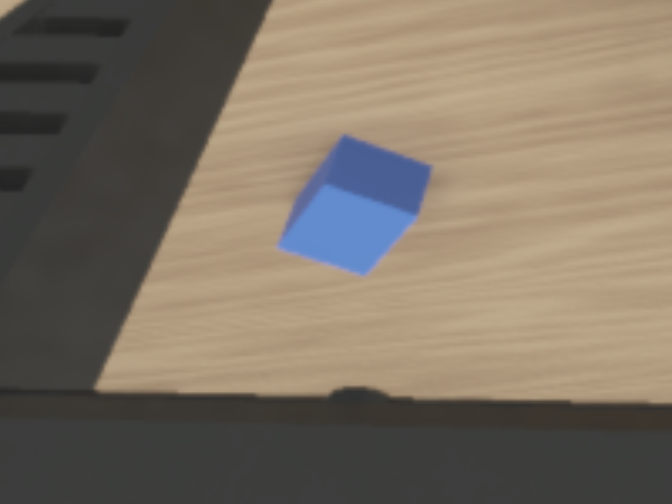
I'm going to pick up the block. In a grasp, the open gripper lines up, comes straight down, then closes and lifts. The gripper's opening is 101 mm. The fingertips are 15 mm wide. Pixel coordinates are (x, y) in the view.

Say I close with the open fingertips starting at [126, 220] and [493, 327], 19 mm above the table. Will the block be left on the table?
Yes.
